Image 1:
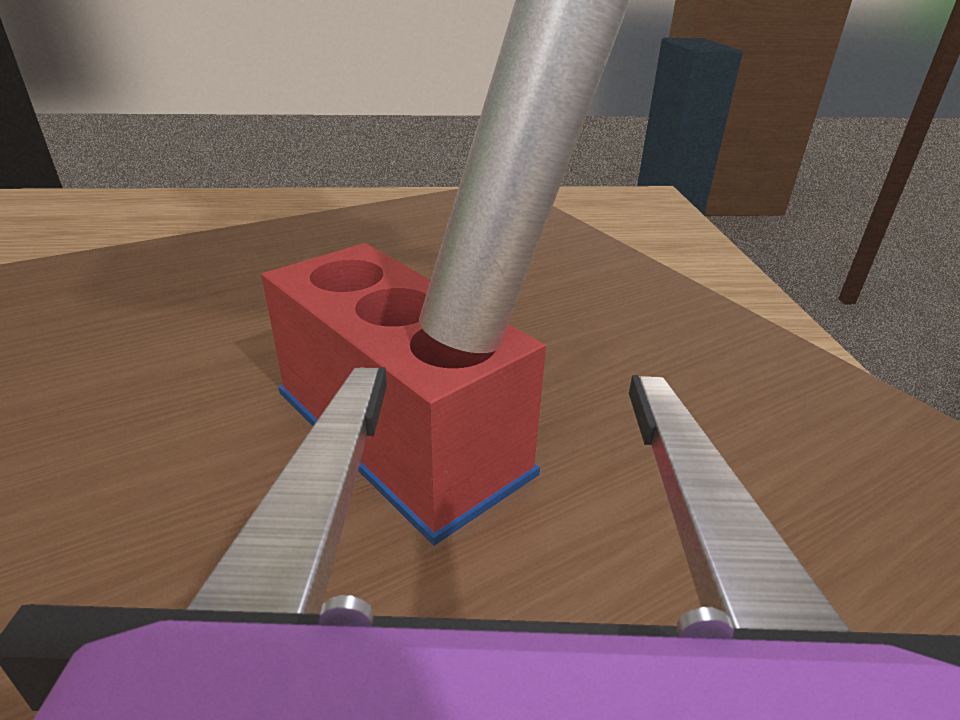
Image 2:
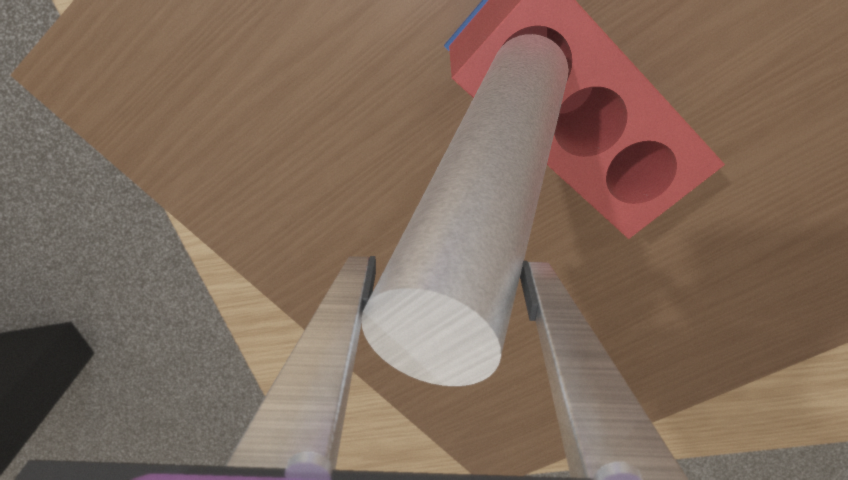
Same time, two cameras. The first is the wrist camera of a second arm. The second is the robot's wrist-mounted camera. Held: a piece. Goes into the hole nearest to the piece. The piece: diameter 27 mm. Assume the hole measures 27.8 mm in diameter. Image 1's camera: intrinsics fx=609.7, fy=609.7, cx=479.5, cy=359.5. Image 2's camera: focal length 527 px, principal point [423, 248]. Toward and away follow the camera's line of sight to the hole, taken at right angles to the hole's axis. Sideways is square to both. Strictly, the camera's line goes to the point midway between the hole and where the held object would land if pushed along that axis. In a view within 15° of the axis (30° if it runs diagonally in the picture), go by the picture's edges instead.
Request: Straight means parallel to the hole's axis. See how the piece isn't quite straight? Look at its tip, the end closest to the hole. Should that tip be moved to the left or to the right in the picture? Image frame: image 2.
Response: Left
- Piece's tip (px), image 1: [460, 330]
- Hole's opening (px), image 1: [453, 343]
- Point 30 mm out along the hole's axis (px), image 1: [453, 256]
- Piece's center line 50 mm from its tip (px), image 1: [512, 175]
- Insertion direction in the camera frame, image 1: [-0.02, 0.83, 0.56]
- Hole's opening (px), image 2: [533, 66]
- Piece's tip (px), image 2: [529, 72]
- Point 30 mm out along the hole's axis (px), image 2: [547, 90]
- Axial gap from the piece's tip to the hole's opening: 0.4 cm
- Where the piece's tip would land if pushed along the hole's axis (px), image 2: [527, 69]
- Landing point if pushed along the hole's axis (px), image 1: [460, 342]
